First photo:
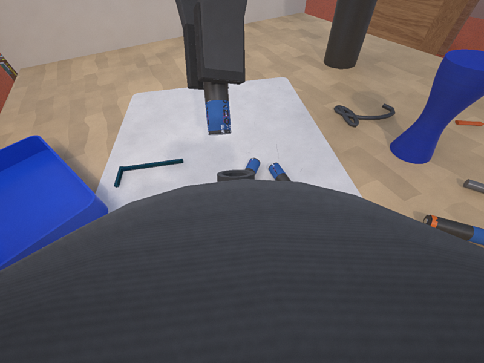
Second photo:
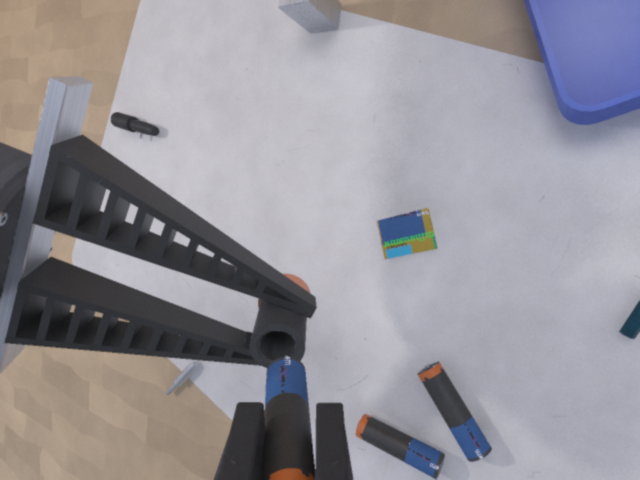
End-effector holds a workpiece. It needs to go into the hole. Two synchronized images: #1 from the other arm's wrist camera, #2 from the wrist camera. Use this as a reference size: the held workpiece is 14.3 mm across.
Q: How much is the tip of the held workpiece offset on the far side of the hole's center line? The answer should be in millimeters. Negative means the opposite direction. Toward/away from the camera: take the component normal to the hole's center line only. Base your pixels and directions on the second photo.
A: -8.0

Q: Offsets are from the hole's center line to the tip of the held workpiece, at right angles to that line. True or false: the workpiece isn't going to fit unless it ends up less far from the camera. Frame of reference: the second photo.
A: False

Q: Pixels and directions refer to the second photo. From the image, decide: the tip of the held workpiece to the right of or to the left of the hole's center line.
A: right

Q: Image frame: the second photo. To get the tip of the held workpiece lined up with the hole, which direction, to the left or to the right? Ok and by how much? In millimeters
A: 4.6 mm left
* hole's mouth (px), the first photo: (235, 173)
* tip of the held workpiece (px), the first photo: (219, 134)
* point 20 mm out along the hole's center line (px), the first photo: (234, 141)
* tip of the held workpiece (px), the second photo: (286, 372)
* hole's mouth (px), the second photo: (277, 347)
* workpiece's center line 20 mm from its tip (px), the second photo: (287, 413)
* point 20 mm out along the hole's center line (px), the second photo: (272, 380)
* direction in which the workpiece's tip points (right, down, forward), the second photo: [-0.10, -0.36, 0.93]
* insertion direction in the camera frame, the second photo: [0.00, -0.37, 0.93]
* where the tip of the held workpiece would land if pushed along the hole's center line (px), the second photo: (290, 333)
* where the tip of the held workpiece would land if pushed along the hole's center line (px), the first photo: (221, 173)
